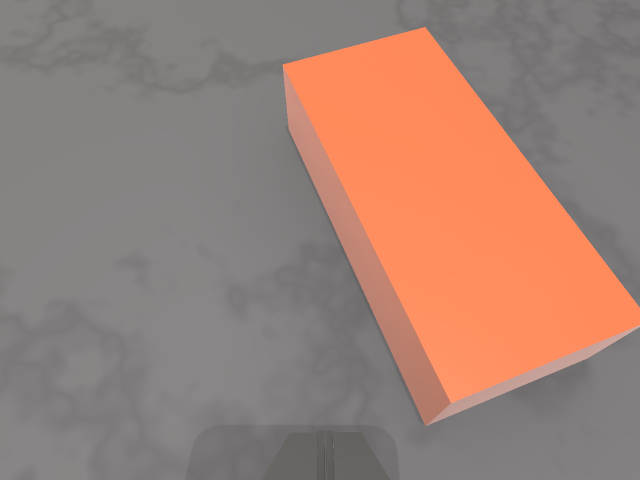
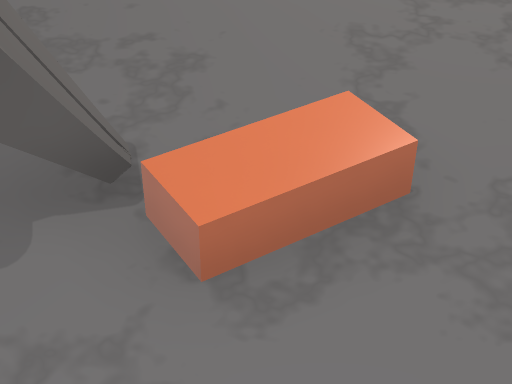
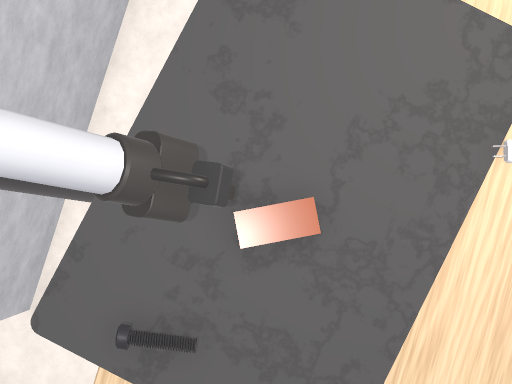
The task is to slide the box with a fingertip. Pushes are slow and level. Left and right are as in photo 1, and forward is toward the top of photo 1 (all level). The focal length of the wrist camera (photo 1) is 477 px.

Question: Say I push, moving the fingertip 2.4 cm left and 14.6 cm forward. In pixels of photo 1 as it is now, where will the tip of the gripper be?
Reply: (257, 18)

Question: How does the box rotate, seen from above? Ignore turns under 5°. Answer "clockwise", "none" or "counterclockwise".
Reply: none

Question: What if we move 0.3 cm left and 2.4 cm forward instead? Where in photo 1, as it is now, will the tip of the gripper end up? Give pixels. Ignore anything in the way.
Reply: (311, 346)
